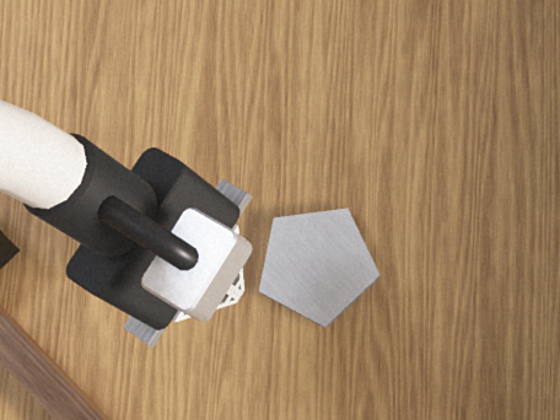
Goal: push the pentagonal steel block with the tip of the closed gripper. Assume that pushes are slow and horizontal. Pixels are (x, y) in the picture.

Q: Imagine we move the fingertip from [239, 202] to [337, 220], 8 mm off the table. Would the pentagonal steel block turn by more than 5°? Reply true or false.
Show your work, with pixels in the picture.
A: In the picture, it goes mostly right.
The center of mass is at [317, 264].
The push's line passes above the center of mass.
Pushing right, above the center of mass, turns it clockwise.
Answer: true
